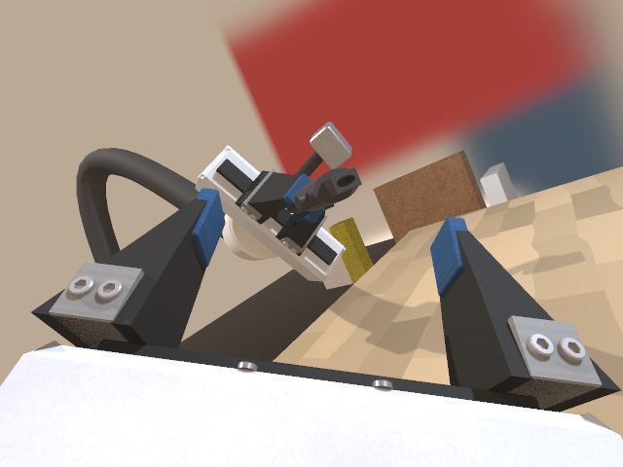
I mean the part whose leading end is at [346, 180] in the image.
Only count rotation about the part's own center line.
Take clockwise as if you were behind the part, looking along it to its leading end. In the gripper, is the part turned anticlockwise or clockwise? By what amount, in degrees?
27° anticlockwise

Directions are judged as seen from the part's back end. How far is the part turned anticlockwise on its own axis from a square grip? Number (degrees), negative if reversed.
27
